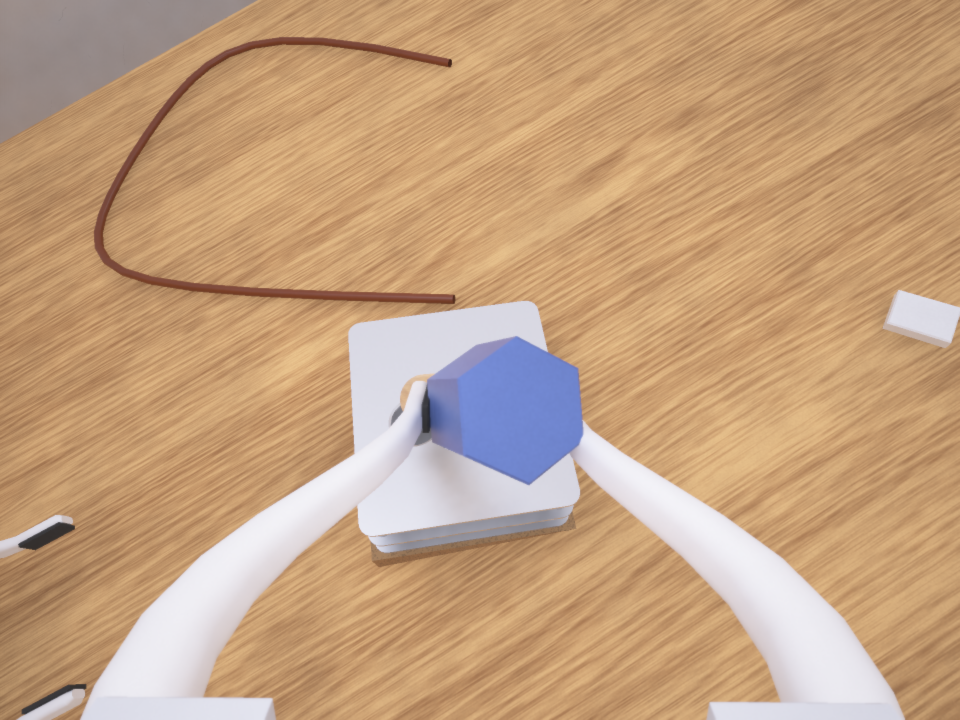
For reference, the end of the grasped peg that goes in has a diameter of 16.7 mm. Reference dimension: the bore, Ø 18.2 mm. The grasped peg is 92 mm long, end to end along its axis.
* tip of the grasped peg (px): (424, 398)
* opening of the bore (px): (414, 421)
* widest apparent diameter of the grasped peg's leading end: 50 px
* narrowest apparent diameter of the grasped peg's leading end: 48 px
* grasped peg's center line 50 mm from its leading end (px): (464, 403)
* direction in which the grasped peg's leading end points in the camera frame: [-0.29, 0.04, 0.95]
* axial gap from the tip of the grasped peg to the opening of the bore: 25 mm
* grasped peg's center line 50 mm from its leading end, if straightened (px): (406, 321)
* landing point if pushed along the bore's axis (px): (430, 425)

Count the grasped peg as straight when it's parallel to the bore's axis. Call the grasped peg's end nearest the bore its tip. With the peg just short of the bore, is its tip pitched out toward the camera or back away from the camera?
Back away from the camera

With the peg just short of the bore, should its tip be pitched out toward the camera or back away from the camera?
Out toward the camera

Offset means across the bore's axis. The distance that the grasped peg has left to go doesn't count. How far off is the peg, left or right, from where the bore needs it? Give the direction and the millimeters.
5 mm right

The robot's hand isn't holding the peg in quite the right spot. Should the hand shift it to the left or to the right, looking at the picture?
It should shift it to the left.

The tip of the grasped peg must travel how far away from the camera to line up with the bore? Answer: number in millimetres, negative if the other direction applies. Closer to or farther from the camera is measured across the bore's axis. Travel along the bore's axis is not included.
3

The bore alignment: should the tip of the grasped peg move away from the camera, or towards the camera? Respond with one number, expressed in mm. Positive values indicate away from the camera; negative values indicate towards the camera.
3
